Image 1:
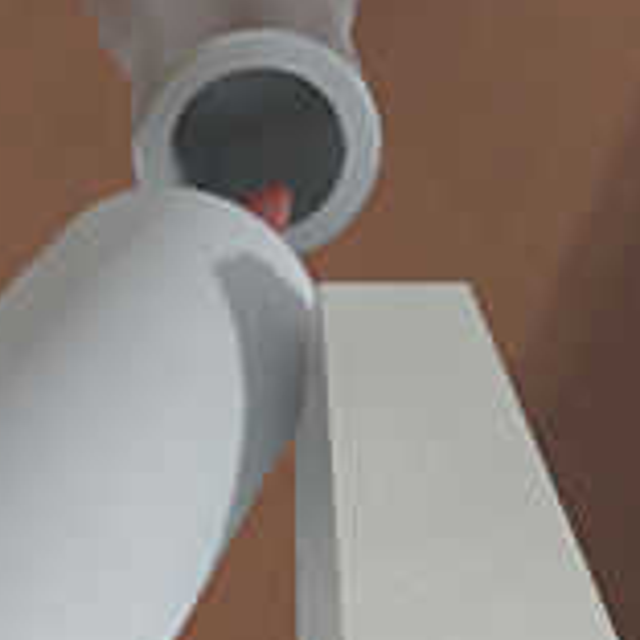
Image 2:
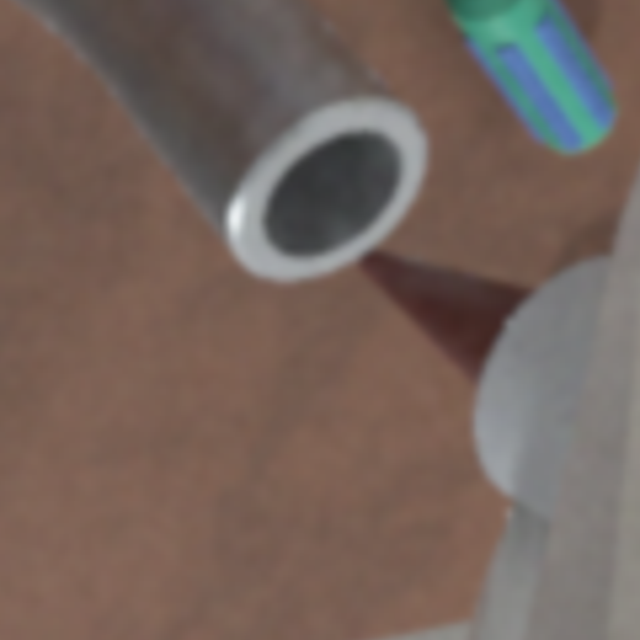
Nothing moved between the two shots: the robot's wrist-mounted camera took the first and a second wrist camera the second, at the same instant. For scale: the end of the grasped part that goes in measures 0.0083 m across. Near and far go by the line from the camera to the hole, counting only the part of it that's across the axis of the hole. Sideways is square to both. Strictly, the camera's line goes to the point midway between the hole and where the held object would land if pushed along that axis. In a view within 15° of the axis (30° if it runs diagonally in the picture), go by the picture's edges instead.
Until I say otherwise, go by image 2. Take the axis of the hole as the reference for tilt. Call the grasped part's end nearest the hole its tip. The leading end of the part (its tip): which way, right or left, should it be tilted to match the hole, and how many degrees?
Right, 12°

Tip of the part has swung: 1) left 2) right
1

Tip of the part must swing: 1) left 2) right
2

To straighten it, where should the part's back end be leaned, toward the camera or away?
It should be leaned away from the camera.

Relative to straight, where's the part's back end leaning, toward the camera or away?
It's leaning toward the camera.

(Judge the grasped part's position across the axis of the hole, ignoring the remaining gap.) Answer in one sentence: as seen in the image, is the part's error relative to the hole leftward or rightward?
Its error is leftward.
